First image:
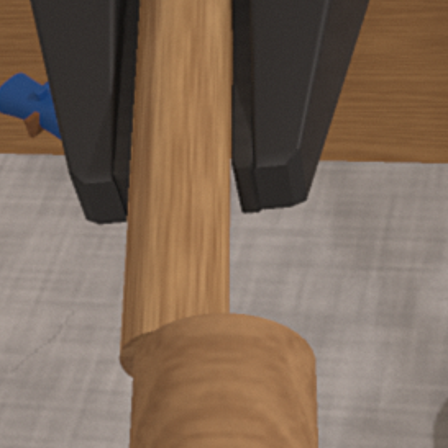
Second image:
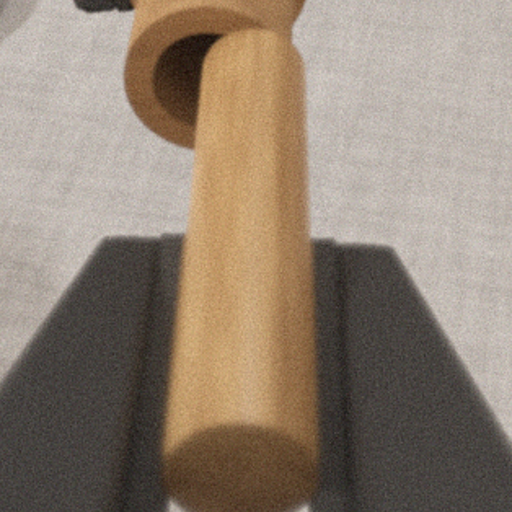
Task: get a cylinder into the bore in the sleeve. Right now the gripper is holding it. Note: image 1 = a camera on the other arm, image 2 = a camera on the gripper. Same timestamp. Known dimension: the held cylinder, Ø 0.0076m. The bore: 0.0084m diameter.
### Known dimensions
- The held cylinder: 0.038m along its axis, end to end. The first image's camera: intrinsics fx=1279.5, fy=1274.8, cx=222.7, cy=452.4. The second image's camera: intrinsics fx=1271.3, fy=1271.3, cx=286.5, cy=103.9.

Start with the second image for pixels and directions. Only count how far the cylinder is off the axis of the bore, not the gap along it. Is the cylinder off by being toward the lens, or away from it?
Toward the lens, 1.1 mm.
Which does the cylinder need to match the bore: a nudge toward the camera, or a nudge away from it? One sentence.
It needs a nudge away from the camera.
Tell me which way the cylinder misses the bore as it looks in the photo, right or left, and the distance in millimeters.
Right, 3.4 millimeters
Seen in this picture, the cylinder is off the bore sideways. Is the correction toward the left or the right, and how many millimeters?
Toward the left, 3.4 mm
